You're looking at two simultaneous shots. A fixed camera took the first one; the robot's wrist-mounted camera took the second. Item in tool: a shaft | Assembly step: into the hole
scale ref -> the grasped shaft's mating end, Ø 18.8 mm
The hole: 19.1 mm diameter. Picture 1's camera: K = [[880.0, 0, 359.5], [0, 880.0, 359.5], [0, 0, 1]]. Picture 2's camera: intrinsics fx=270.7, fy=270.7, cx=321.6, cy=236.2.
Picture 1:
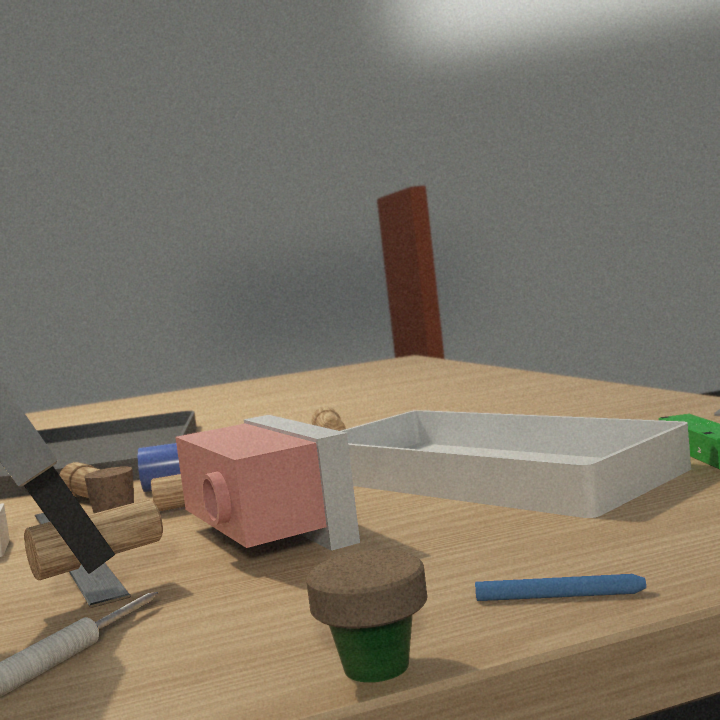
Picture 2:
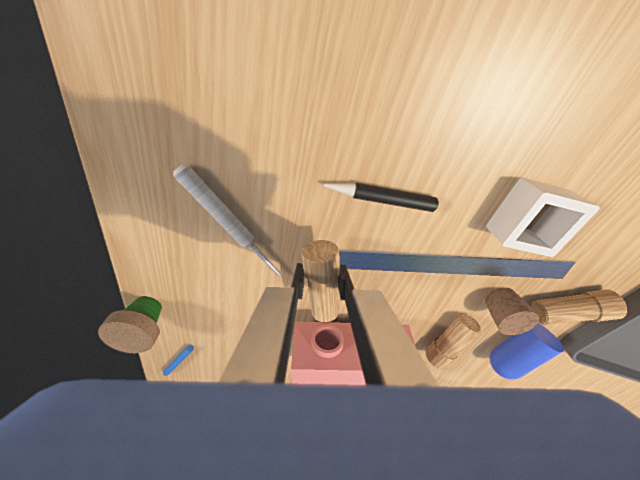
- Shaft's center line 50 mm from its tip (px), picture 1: [38, 552]
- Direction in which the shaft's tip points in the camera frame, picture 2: [0.07, 0.83, 0.56]
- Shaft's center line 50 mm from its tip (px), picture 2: [320, 253]
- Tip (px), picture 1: [155, 519]
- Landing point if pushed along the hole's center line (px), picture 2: [323, 335]
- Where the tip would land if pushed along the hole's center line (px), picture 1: [212, 506]
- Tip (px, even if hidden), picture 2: [325, 311]
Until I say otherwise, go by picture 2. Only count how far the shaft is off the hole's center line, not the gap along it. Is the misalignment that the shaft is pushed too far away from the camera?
Yes
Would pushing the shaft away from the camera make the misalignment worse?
Yes
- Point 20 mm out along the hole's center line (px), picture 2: [329, 320]
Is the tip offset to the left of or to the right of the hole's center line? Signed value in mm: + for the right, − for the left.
-3.2
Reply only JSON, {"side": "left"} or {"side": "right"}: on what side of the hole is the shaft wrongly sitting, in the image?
{"side": "left"}
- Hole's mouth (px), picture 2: [327, 338]
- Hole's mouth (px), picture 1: [210, 499]
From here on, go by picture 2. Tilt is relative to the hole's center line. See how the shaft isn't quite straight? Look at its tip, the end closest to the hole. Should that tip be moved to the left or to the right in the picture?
Left
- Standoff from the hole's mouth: 26.3 mm
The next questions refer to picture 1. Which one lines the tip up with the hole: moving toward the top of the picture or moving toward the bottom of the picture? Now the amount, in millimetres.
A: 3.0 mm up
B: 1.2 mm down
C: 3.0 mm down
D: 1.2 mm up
A
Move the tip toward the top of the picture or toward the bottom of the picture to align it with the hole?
Up
